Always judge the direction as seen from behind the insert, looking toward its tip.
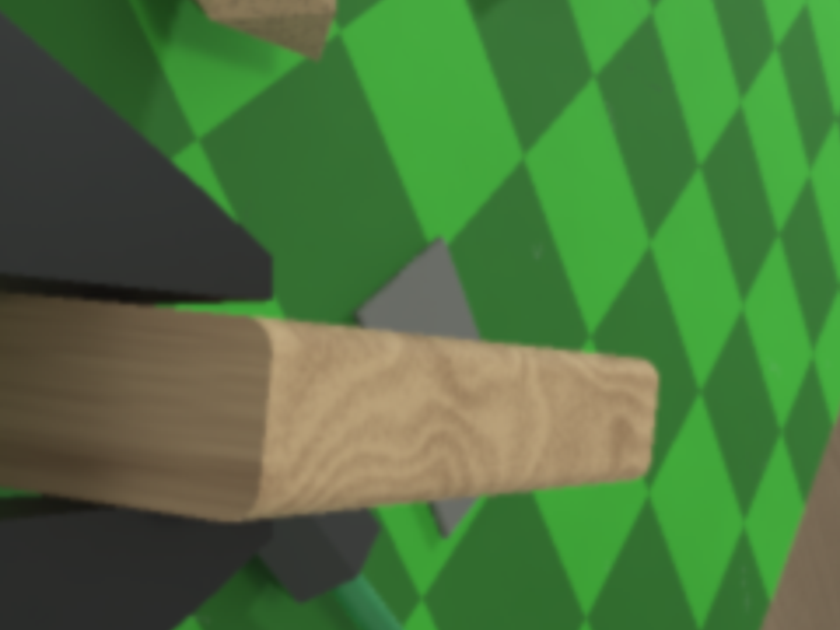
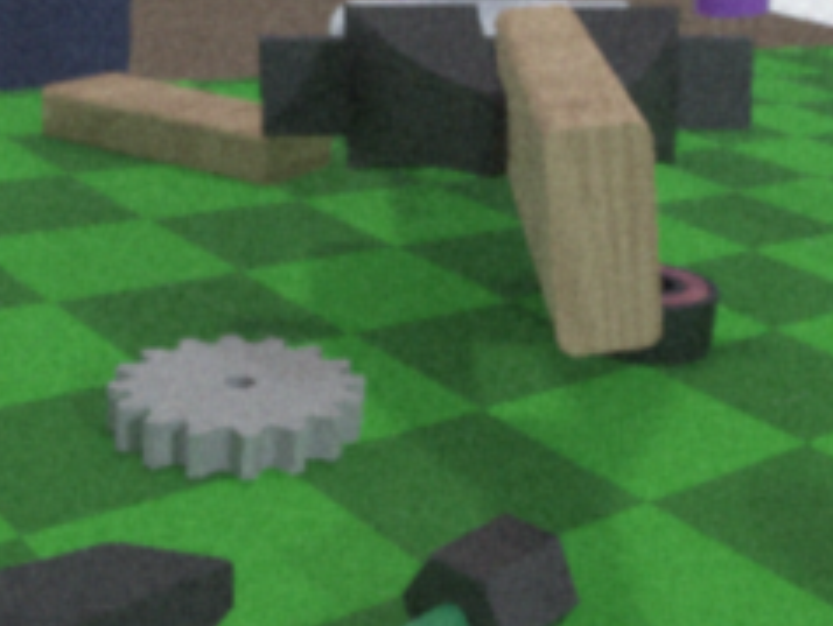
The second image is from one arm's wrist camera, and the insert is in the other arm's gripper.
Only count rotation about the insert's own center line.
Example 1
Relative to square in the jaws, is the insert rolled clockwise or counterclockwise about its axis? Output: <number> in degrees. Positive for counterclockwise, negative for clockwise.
-6
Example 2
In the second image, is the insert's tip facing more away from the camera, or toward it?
Toward
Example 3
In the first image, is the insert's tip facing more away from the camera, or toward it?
Away
